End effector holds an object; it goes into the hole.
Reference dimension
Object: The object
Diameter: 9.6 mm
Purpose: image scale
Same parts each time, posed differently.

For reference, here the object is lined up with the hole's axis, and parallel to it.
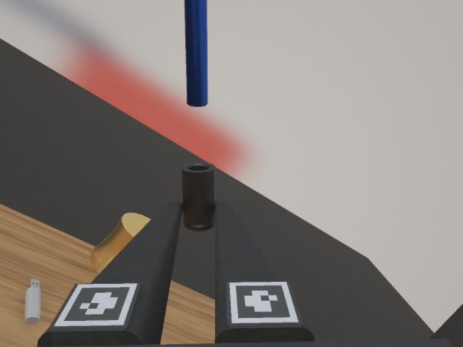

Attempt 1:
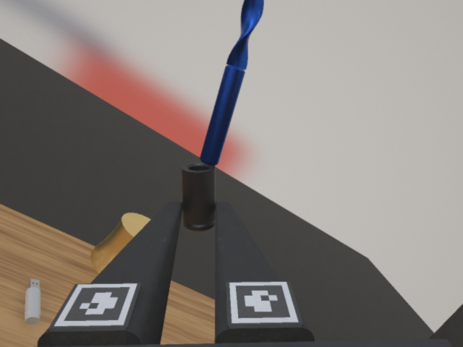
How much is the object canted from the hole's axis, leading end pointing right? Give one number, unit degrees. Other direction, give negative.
-16.0

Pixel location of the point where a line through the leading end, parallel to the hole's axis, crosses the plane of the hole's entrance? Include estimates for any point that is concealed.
x=208, y=165

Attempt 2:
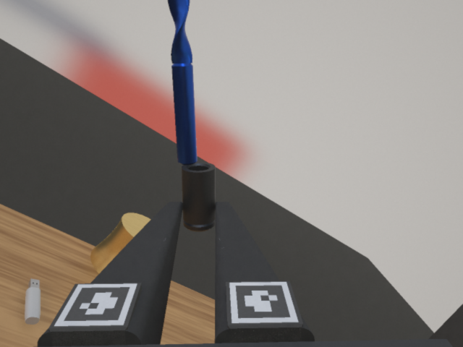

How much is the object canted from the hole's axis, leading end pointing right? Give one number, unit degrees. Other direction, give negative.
1.5

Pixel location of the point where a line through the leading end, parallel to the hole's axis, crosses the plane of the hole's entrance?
x=187, y=164

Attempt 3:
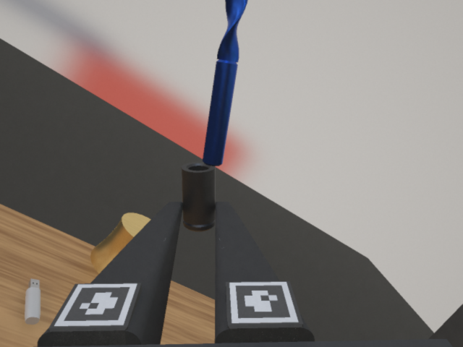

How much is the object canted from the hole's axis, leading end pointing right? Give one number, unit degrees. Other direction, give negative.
-8.4

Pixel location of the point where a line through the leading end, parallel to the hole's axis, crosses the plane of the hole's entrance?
x=212, y=169

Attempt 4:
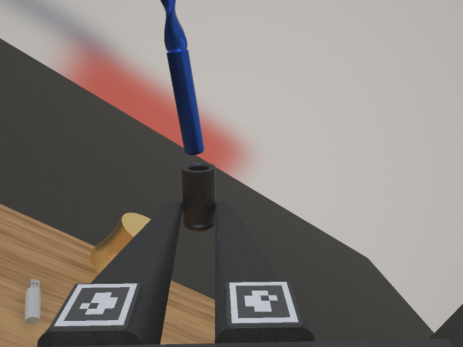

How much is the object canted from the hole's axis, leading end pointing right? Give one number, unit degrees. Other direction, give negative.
8.4

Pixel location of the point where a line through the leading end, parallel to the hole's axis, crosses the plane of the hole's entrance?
x=195, y=167

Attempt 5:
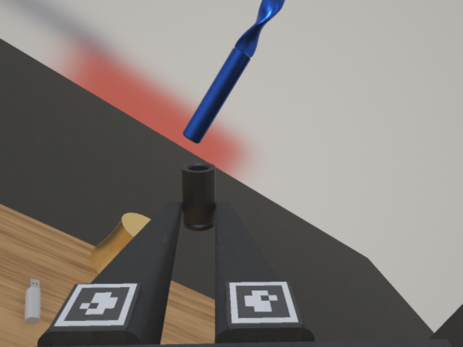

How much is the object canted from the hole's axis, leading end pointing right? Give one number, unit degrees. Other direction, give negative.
-31.9

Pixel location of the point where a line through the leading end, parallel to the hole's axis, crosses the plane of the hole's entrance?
x=191, y=165

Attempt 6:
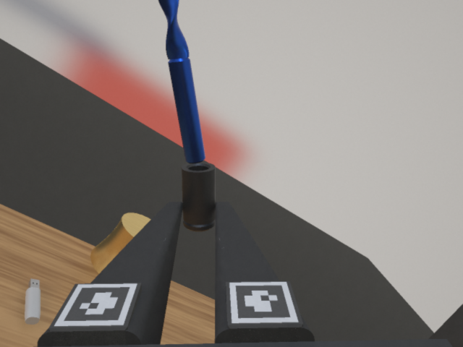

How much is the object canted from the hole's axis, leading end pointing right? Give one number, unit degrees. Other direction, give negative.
7.9

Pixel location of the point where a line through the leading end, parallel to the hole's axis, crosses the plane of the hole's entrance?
x=195, y=168

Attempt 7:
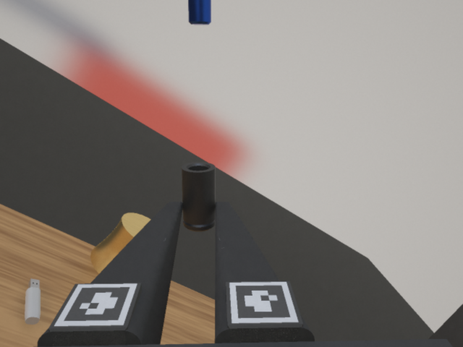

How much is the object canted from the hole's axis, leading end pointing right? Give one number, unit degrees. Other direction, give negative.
0.0

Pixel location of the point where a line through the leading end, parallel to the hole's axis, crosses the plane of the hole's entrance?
x=201, y=166
